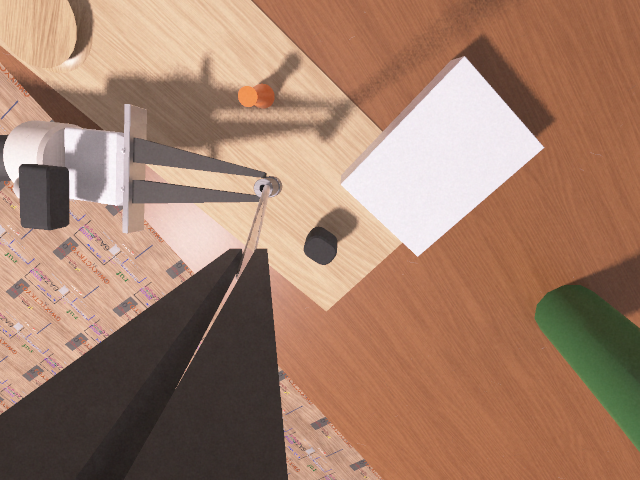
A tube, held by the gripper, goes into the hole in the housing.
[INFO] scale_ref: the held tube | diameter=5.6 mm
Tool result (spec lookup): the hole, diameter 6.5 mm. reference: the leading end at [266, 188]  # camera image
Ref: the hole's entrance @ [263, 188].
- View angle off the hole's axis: 11°
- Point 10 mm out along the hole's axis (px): [260, 188]
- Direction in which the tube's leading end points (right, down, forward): [-0.08, -0.34, 0.94]
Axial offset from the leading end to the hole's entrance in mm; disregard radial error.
Hard to tell when looking along the axis: about 0 to 19 mm. A side view would settle it.
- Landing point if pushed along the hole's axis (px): [267, 188]
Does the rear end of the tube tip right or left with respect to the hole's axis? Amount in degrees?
Right, 7°
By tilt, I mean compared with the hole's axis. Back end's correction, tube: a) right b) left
b
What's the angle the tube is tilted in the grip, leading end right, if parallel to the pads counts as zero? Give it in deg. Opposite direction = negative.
-3
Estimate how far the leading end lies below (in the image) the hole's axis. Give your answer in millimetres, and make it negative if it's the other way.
-0.2
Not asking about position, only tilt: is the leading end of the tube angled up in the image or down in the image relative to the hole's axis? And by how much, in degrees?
Up, 9°
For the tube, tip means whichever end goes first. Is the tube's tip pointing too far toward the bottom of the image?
No
